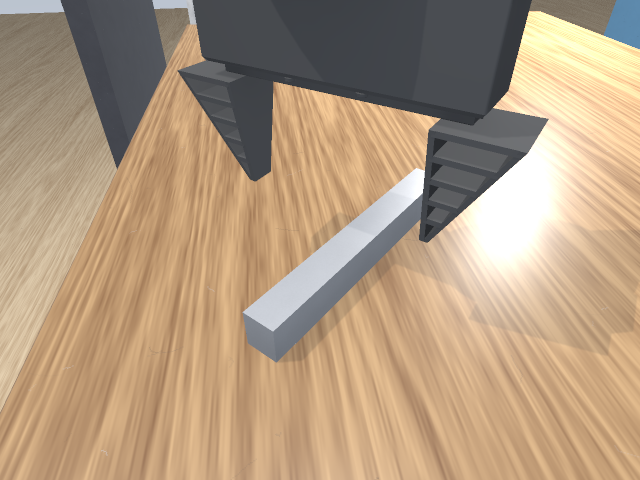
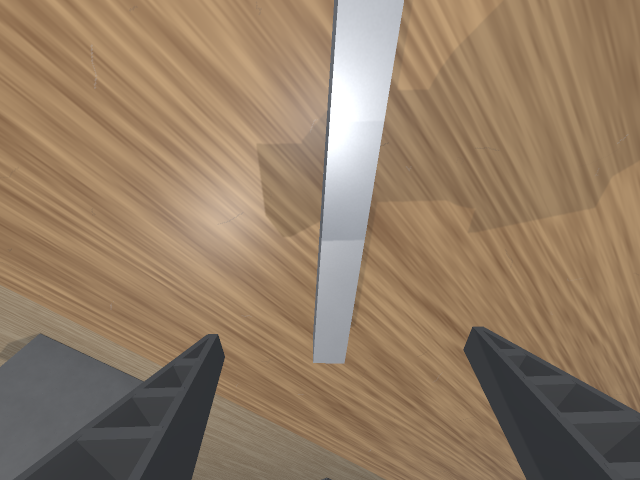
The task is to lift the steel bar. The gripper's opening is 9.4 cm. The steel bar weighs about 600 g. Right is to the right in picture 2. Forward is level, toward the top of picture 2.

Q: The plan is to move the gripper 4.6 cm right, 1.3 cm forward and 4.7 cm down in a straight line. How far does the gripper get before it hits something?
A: About 5.5 cm
